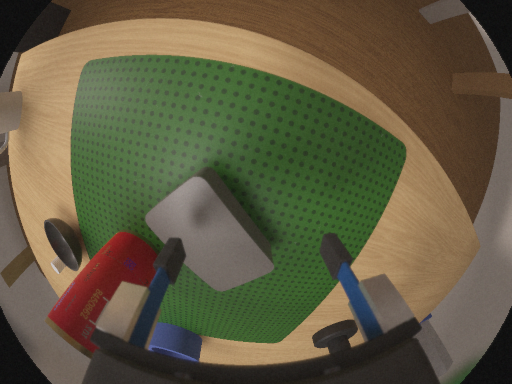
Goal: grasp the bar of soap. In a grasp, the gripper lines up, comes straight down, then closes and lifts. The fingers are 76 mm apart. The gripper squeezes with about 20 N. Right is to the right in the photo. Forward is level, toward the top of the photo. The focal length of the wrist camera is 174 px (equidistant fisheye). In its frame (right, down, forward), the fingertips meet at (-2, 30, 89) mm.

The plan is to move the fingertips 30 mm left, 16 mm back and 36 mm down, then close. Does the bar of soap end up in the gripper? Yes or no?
Yes

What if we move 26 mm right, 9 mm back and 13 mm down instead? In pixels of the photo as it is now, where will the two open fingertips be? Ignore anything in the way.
(233, 246) and (345, 238)

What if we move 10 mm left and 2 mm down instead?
(169, 243) and (302, 242)
